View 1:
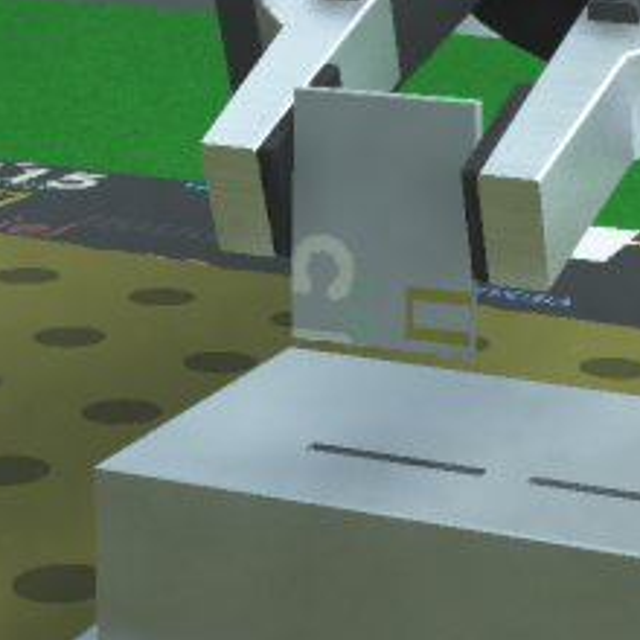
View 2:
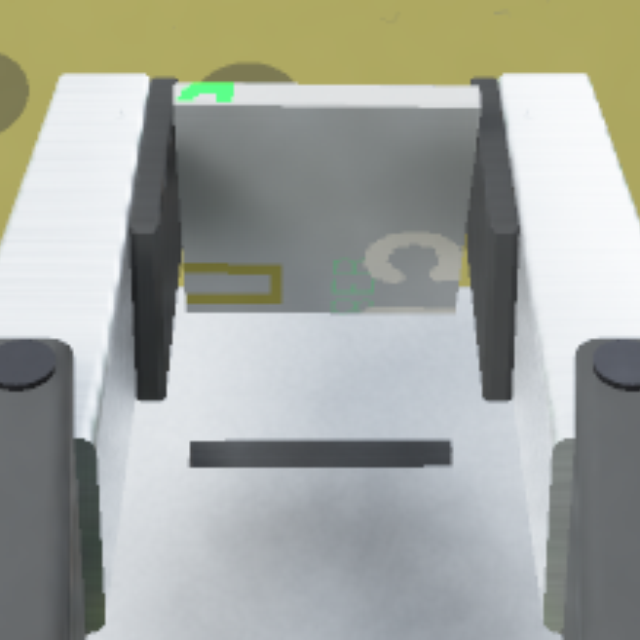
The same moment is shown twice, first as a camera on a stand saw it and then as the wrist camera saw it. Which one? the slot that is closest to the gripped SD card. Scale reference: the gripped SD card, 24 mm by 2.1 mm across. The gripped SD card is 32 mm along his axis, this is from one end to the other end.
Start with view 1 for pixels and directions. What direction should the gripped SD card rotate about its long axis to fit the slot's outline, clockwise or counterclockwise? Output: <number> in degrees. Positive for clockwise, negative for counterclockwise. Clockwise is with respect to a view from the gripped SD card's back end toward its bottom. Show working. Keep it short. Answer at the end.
Across its bottom, its midline runs from (295, 336) to (472, 357)
Matched to the slot, that would run from (295, 336) to (472, 357)
So it's rolled about 0°
Answer: 0

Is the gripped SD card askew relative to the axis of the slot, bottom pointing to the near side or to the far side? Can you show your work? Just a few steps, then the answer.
Bottom at (382, 346)
30 mm back along its center line: (386, 109)
If it were straight, that would be at (387, 111)
The difference has a component of 1.5 px to the far side
At about 1.48 px/mm, that's 1.5 / 1.48 = 1.0 mm
Its back end leans asin(1.0 / 30) = 2° that way, so its bottom points to the near side
Answer: Near side

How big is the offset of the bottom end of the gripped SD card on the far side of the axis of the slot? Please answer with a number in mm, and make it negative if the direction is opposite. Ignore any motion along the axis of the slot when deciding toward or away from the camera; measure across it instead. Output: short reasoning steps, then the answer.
View 1: bottom at (382, 346), slot at (395, 459)
View 2: bottom at (320, 303), slot at (320, 453)
Let g be the gap along the axis, d the offset away from view 1's camera, and s the offset to the right in view 1
s ≈ -2.1 mm
In view 1 it looks 14.0 mm out along the axis: 0.94 g + 0.34 d = 14.0
In view 2 it looks 12.7 mm out along the axis: 0.46 g - 0.82 d - 0.33 s = 12.7
Solving: g = 16.8 mm, d = -5.2 mm
Answer: -5.2

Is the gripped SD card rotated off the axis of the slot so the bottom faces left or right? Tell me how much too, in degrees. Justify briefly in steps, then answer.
Bottom at (382, 346)
30 mm back along its center line: (386, 109)
If it were straight, that would be at (387, 111)
The difference has a component of 1.4 px left
At about 8.2 px/mm, that's 1.4 / 8.2 = 0.2 mm
Its back end leans asin(0.2 / 30) = 0° that way
Answer: 0 degrees

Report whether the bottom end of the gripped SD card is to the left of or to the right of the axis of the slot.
Left

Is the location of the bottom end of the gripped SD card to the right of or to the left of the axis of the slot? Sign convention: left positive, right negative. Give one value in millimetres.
+2.1
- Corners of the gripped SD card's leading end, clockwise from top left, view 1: (291, 338), (298, 334), (474, 355), (469, 359)
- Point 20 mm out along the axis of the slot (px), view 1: (399, 311)
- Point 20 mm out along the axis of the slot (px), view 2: (320, 340)
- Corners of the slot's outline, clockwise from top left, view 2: (190, 440), (451, 440), (453, 466), (188, 467)
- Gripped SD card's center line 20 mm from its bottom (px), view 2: (324, 179)
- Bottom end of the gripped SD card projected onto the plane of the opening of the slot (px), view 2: (320, 398)
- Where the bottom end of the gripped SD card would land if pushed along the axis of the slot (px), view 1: (379, 472)
